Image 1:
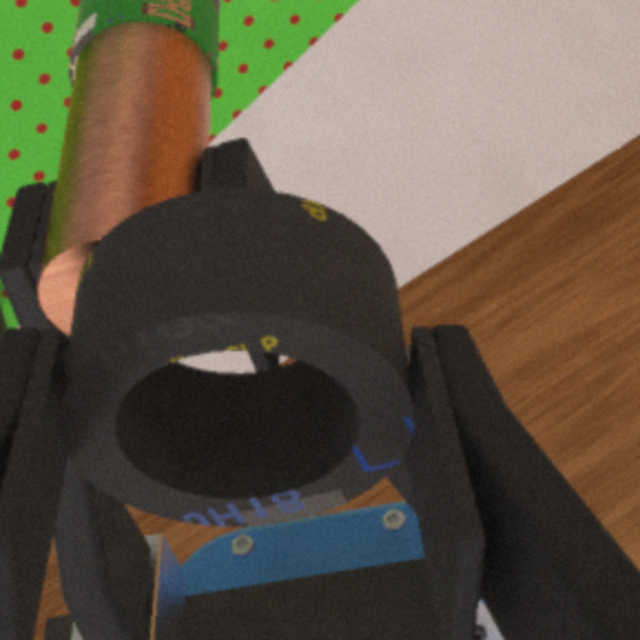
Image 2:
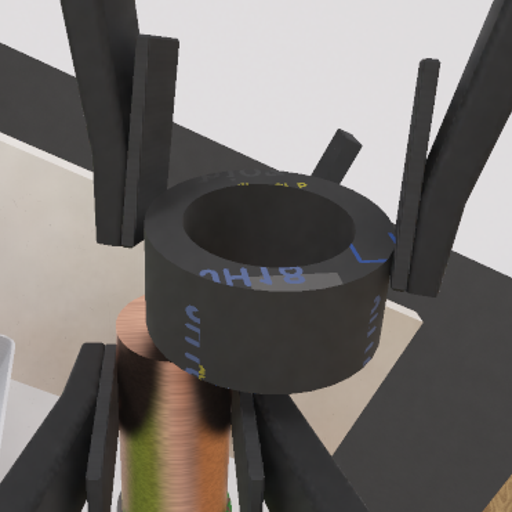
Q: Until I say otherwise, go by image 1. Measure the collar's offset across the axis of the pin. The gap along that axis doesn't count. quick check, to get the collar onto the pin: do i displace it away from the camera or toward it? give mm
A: away from the camera, 3 mm

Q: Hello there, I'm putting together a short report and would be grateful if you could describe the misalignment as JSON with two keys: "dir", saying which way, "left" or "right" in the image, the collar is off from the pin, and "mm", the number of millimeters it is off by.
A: {"dir": "right", "mm": 16}

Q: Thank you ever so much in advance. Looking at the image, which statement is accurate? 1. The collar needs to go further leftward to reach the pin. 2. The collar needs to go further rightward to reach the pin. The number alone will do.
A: 1

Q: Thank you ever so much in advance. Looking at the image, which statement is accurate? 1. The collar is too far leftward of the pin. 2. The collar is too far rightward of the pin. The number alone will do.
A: 2
